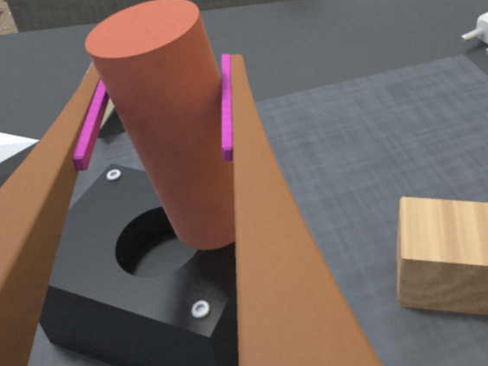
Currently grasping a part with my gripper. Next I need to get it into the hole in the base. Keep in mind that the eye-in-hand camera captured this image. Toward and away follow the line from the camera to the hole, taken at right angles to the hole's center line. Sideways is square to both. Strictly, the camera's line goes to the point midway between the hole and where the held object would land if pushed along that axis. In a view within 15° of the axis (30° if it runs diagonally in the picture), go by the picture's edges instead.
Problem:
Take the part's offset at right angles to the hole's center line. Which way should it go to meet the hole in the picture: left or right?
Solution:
Left
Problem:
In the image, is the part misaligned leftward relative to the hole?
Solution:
No
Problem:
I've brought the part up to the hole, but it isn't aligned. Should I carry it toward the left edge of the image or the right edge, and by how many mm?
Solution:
The left edge, 18.1 mm
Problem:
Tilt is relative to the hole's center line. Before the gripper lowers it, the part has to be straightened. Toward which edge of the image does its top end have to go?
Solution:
Right
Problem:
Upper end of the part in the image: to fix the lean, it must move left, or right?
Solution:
right
